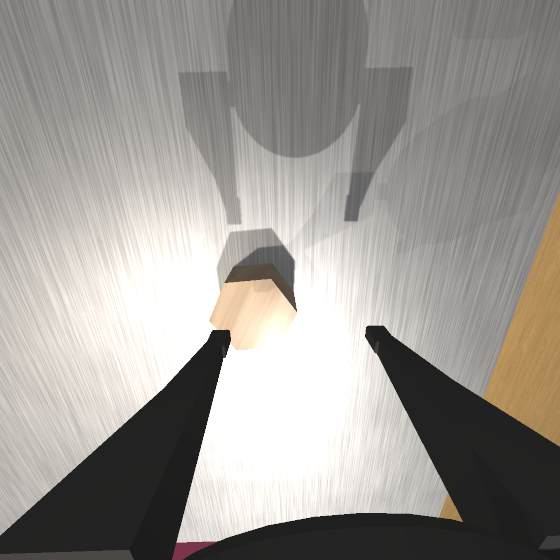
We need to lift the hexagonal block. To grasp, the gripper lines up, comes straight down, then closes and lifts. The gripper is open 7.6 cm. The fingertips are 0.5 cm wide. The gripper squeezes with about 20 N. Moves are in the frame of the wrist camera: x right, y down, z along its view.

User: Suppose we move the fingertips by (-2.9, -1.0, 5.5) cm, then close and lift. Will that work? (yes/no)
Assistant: yes

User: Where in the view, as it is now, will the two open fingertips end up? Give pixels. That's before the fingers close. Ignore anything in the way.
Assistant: (208, 307) and (304, 304)

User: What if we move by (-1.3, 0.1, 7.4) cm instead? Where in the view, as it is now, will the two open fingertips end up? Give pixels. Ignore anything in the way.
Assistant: (233, 316) and (319, 313)

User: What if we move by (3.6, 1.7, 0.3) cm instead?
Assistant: (294, 363) and (425, 359)

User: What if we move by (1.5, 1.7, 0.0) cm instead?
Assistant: (256, 365) and (390, 361)

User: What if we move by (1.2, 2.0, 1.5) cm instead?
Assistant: (255, 361) and (375, 358)

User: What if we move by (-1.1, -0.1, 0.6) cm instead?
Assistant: (214, 331) and (342, 327)

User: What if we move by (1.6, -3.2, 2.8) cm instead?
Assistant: (262, 279) and (373, 276)

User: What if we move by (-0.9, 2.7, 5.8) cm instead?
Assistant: (235, 352) and (328, 349)

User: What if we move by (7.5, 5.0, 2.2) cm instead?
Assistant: (352, 403) and (467, 399)
